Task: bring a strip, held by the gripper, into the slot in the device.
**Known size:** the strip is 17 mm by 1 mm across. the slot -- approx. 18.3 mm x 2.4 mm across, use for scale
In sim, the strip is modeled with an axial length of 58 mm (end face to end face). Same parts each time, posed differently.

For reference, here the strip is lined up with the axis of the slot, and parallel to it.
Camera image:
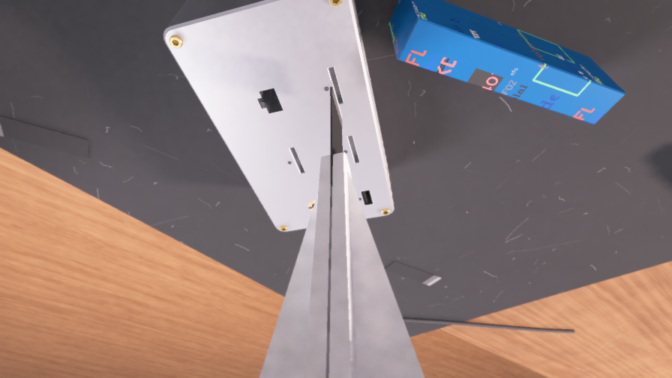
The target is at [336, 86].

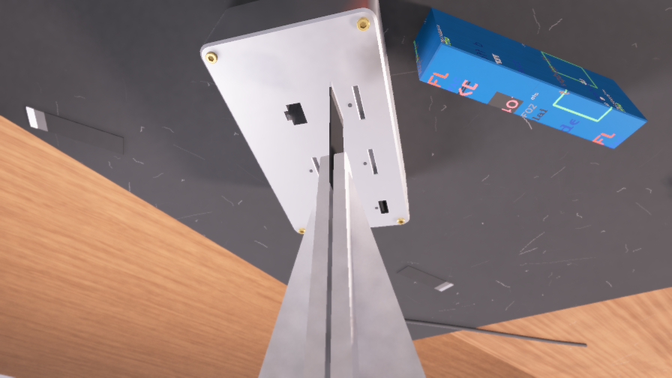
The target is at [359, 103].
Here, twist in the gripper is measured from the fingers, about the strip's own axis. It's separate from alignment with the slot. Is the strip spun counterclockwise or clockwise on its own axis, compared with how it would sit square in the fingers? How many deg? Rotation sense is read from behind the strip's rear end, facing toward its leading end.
Counterclockwise, 3 degrees
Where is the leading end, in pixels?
[336, 98]
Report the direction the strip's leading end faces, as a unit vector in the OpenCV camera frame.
[-0.01, -0.72, 0.69]
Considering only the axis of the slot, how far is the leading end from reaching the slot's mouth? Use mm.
11.0 mm

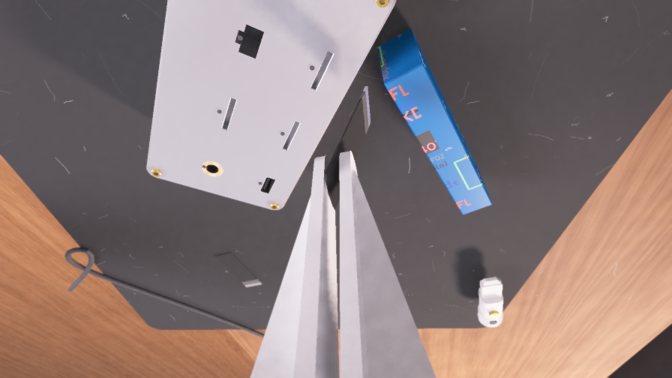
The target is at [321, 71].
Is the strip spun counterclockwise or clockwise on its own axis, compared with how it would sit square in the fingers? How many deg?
Clockwise, 6 degrees
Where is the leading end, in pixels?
[368, 105]
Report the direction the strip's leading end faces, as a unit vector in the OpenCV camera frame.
[0.27, -0.65, 0.71]
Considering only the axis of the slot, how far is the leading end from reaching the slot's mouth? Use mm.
9.4 mm
